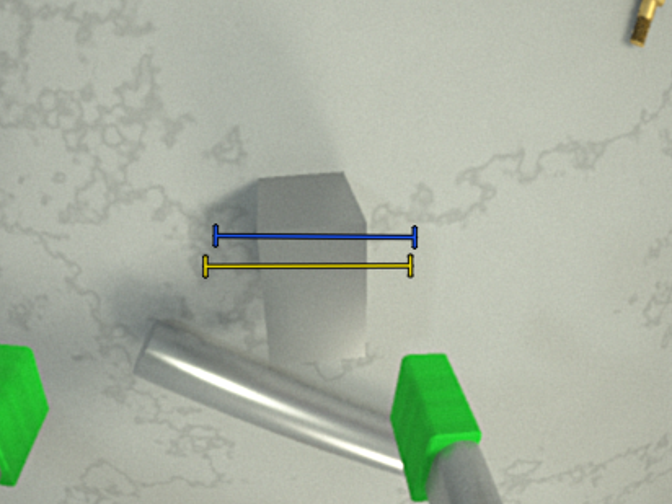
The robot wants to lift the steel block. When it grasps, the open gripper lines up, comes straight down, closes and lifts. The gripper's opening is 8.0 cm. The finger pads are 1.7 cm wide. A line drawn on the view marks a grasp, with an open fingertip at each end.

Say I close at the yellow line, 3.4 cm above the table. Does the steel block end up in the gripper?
Yes.
